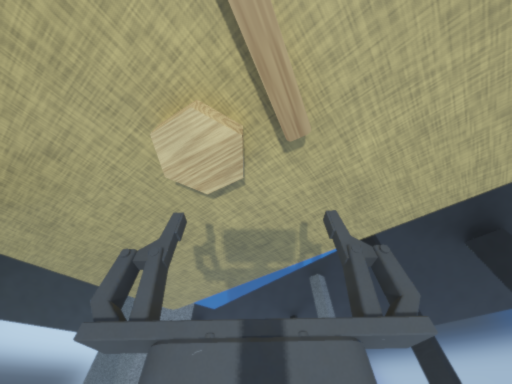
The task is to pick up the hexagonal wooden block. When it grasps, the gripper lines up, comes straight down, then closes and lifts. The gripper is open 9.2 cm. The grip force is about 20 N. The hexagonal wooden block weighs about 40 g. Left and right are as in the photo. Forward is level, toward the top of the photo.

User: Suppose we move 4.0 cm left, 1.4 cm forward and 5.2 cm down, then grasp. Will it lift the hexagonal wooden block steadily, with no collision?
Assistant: Yes.
